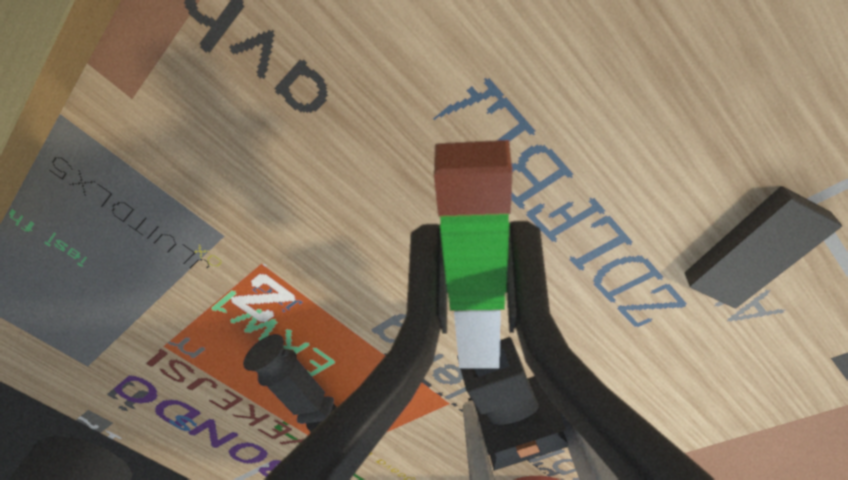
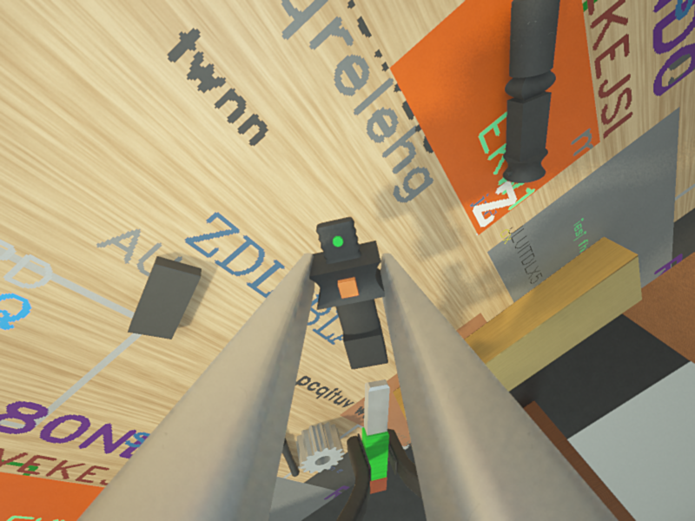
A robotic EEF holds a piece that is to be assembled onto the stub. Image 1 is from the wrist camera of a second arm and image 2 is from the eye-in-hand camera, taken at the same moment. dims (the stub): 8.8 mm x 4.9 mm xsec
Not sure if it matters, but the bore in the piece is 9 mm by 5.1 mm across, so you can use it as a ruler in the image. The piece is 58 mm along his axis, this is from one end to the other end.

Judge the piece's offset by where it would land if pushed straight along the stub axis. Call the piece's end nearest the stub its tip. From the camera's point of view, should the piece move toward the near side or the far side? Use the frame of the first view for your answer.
Toward the near side.
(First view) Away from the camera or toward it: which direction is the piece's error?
Away from the camera.
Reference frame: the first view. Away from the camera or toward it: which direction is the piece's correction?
Toward the camera.
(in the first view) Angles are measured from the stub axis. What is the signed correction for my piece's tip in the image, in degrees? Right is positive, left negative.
13°
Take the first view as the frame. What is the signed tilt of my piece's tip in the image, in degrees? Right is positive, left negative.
-13°
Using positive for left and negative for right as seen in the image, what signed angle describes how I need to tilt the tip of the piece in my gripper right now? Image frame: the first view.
-13°
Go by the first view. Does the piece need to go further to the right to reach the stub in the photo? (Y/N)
N
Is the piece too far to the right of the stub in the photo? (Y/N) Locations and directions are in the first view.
Y
